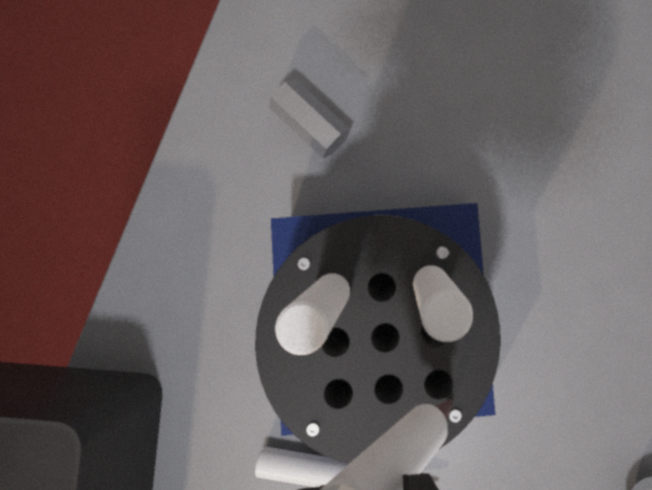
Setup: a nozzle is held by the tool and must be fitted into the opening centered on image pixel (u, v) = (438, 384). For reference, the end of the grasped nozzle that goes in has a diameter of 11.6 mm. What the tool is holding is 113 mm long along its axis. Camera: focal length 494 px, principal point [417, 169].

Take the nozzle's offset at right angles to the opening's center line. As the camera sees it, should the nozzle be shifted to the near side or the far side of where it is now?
the near side
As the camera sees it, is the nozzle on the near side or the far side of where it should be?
the far side
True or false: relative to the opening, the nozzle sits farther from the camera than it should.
True
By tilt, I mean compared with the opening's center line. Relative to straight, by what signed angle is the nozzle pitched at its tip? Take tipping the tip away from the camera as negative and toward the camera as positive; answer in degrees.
-11°
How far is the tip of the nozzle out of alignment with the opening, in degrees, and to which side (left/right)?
18 degrees, right
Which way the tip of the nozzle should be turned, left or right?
It should be turned to the left.
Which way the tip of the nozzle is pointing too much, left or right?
It points too much to the right.
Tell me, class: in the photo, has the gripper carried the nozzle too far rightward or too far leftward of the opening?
It has carried it too far rightward.
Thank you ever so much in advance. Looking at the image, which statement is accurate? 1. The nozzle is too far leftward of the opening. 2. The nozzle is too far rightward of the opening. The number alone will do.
2
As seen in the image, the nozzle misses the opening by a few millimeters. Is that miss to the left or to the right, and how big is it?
To the right, 3.2 mm
